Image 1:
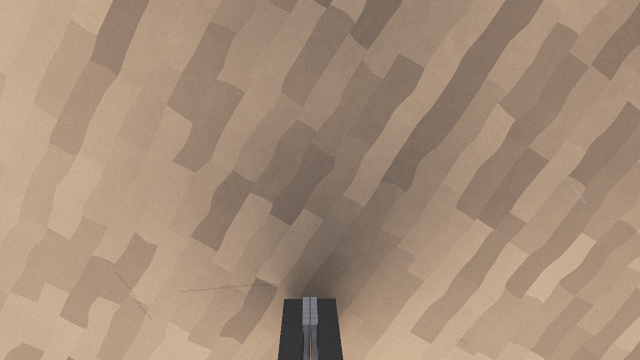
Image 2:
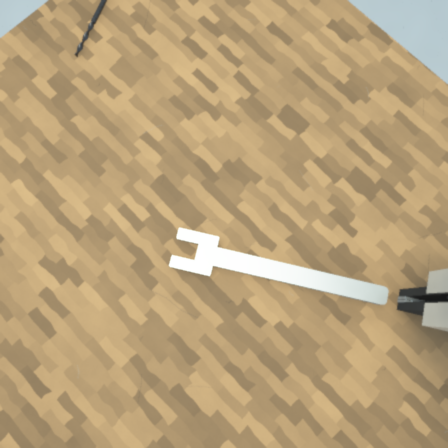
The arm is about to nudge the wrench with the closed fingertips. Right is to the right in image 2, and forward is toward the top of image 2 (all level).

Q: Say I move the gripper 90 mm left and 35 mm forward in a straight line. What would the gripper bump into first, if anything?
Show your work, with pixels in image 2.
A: Path of the gripper's tip: (410, 302) to (304, 261)
Height above the table: 4 mm to 4 mm
After 12 mm, a finger hits the wrench at (386, 300).
Answer: The wrench
